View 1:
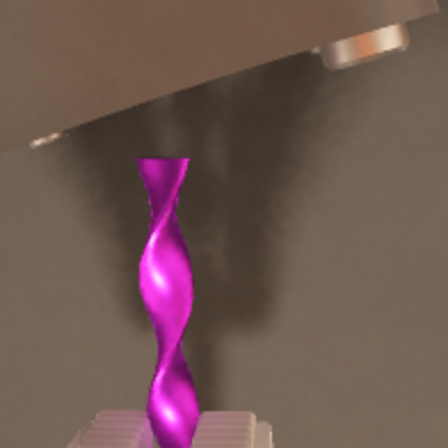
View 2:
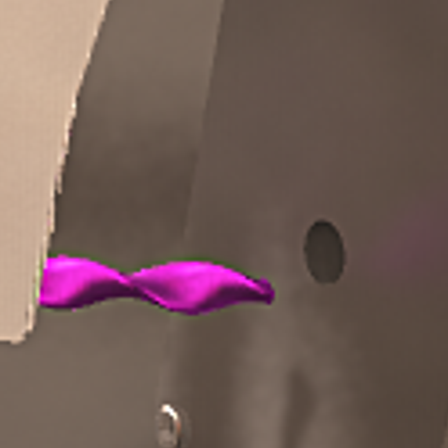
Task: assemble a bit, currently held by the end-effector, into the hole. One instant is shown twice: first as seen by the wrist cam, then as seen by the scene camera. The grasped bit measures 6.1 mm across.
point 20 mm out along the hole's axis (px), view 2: (175, 276)
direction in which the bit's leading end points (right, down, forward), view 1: [0.00, -0.97, -0.23]
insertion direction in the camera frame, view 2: [0.91, -0.18, 0.37]

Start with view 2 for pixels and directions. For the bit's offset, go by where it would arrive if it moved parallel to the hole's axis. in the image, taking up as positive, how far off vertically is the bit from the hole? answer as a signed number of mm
-3.2 mm
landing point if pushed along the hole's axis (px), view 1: (142, 98)
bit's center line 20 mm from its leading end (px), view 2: (96, 285)

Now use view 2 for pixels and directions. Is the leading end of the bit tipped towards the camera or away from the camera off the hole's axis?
towards

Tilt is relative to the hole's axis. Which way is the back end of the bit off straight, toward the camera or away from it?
Away from the camera, by 13°.
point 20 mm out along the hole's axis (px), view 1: (202, 280)
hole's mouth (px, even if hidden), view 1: (141, 98)
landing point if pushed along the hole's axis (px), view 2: (314, 283)
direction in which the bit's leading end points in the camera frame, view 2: [0.99, 0.02, 0.16]
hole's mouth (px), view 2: (324, 253)
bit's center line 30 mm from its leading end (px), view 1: (173, 421)
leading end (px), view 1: (161, 158)
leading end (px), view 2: (265, 291)

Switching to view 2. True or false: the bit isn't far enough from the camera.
False

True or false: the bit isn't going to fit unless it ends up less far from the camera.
True
